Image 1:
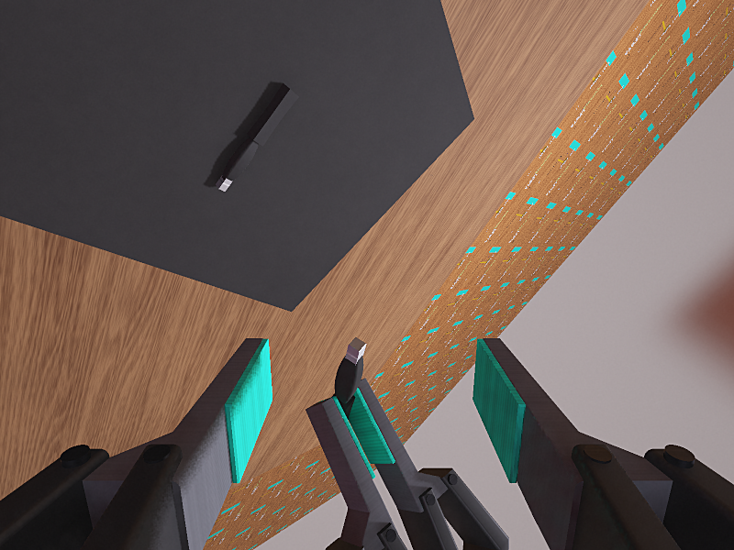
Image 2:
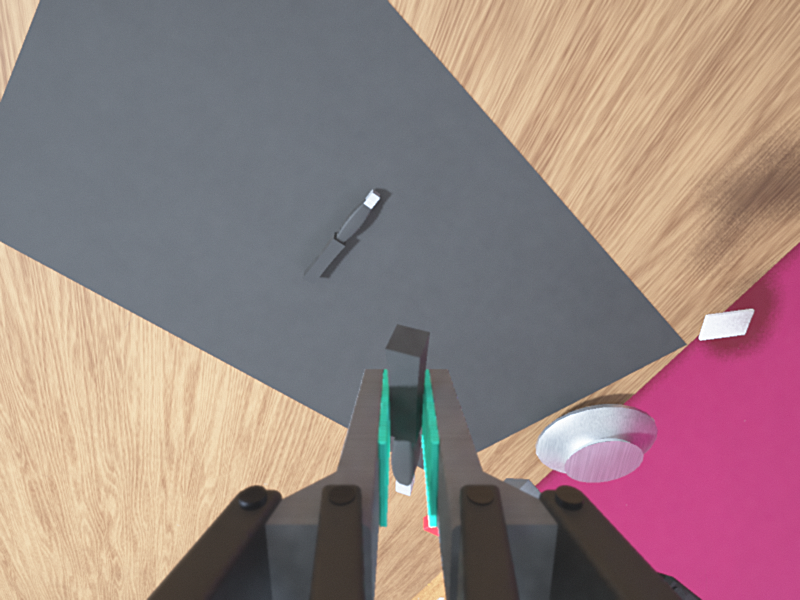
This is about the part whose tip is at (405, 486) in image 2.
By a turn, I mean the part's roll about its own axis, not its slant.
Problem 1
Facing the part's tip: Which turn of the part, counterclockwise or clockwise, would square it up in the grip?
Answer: clockwise
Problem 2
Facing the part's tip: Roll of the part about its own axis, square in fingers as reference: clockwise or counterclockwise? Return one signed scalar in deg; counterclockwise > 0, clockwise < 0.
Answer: 19
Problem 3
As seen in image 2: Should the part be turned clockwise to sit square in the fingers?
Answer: no
